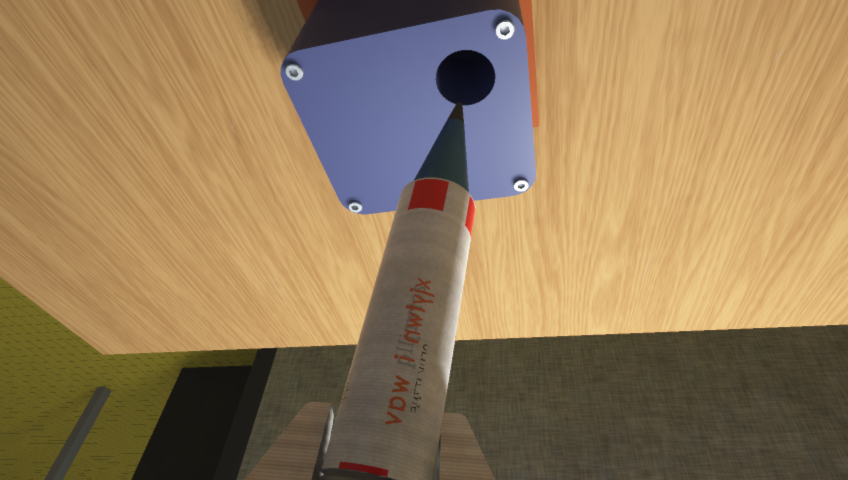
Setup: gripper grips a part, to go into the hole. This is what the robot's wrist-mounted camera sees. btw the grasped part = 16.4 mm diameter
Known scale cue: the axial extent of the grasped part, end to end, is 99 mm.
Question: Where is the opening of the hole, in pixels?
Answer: (465, 78)

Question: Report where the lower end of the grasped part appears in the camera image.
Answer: (459, 104)

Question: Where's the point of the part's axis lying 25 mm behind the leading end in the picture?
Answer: (444, 172)

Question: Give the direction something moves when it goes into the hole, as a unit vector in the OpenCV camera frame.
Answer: [0.06, -0.73, 0.68]

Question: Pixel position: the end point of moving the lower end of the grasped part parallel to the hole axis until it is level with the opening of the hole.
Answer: (460, 65)

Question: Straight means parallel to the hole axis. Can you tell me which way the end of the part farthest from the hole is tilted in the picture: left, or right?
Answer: Left

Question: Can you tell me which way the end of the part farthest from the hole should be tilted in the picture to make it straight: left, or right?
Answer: Right

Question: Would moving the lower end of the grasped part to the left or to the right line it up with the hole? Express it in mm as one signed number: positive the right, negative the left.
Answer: +1.5

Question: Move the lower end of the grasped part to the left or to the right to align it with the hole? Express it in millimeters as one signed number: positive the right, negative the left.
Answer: +1.5

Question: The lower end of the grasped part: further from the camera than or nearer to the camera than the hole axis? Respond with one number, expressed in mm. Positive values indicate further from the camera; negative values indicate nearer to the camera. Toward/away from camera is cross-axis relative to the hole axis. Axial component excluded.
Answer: -4.2

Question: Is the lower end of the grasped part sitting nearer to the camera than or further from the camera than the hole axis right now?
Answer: nearer

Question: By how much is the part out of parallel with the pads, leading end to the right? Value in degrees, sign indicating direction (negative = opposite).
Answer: +7

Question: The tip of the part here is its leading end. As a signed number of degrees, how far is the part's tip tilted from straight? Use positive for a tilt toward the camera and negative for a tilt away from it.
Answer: +6°

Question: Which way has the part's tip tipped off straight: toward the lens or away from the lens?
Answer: Toward the lens, by 6°.
